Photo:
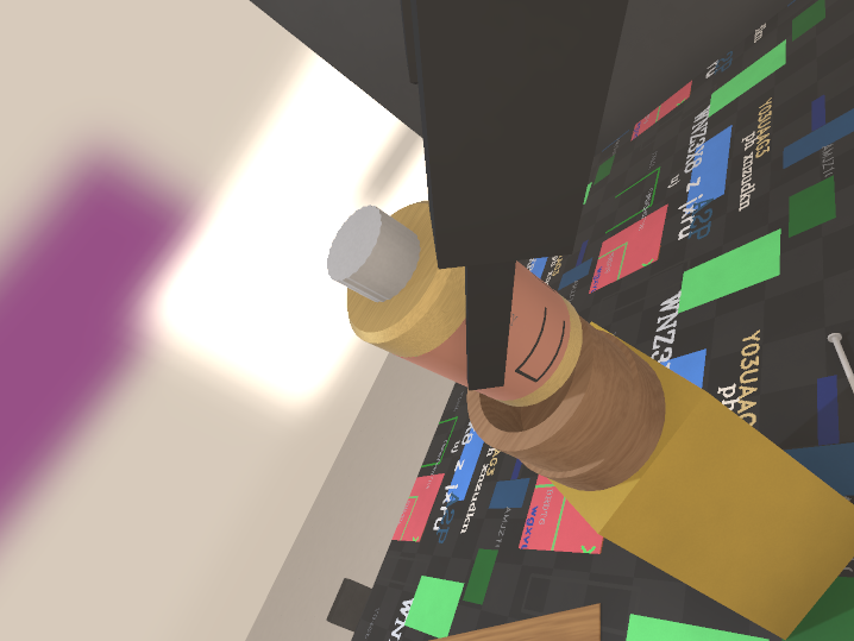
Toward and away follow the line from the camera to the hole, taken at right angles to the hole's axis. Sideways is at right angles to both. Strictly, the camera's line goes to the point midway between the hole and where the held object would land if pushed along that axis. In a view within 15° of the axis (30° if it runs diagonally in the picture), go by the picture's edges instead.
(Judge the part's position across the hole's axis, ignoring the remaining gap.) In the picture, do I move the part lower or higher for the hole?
Move it lower in the picture.
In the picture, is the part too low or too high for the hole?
It's too high in the picture.
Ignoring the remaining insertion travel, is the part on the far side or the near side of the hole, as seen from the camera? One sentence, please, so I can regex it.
It is on the near side.
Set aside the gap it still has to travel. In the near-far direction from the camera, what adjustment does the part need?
Move it farther from the camera.
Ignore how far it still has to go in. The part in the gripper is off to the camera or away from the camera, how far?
To the camera, 2 mm.
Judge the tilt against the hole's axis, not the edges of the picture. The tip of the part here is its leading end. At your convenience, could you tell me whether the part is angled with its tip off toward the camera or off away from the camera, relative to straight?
Away
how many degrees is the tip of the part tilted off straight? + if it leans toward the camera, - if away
-6°
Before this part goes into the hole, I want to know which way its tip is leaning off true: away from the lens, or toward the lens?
Away from the lens
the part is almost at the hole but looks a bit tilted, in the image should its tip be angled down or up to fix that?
its tip should be angled down.
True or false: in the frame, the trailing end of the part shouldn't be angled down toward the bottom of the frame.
True
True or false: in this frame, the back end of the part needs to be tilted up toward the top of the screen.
True
